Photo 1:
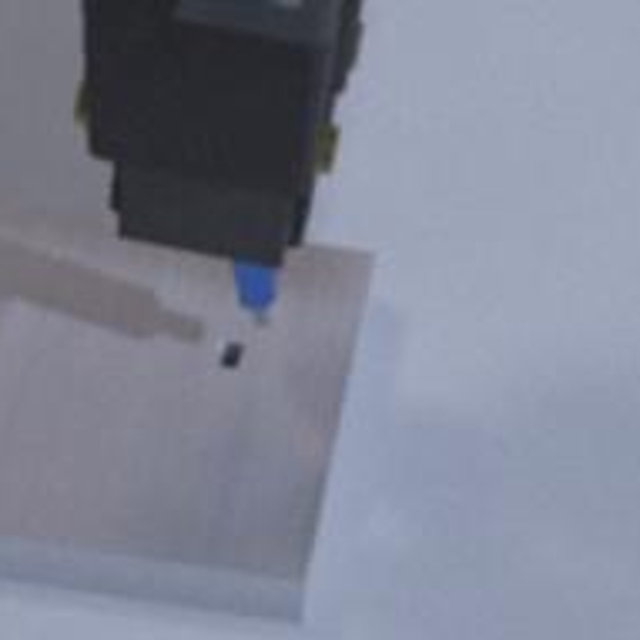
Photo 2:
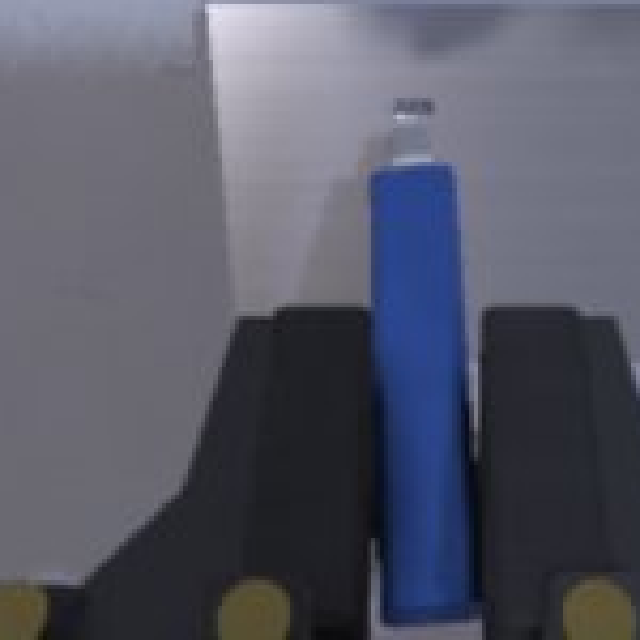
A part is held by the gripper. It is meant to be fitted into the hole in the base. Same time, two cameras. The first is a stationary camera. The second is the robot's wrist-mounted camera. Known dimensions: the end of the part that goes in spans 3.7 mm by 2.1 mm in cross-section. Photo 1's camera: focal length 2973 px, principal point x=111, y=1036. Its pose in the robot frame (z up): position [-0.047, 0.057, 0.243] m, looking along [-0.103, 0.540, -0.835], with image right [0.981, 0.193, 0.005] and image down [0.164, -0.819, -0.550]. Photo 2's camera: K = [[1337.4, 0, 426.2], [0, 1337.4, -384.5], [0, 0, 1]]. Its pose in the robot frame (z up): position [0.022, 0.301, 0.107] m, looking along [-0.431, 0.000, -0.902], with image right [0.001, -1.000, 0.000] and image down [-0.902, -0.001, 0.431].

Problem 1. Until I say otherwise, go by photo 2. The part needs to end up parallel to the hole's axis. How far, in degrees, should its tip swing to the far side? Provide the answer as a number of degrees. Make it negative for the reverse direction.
10.5
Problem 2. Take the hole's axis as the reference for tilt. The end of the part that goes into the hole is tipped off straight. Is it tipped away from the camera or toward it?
toward
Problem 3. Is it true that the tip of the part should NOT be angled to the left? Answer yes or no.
yes
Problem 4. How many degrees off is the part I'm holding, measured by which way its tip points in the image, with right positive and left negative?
-3.1°
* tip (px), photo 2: x=410, y=133
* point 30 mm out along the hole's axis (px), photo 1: x=241, y=140
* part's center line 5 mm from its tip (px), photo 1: x=258, y=281
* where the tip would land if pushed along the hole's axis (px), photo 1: x=262, y=358
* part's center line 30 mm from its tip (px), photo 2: x=426, y=482
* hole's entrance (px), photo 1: x=230, y=354
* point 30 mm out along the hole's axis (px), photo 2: x=409, y=393
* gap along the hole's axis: 6.5 mm
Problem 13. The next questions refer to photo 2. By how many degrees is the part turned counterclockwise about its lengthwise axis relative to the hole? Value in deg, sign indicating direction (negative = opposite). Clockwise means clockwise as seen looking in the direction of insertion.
5.8
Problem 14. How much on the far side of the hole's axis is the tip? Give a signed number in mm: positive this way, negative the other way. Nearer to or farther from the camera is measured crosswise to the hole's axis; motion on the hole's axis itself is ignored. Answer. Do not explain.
-3.6
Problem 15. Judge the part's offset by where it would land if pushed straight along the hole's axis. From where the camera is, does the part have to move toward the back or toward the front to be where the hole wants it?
back
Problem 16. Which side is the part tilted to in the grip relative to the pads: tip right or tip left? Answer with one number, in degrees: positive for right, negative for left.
-2.9
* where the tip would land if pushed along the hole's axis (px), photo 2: x=411, y=82
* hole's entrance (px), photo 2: x=412, y=109
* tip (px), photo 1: x=264, y=315
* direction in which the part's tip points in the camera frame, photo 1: [0.18, 0.53, 0.83]
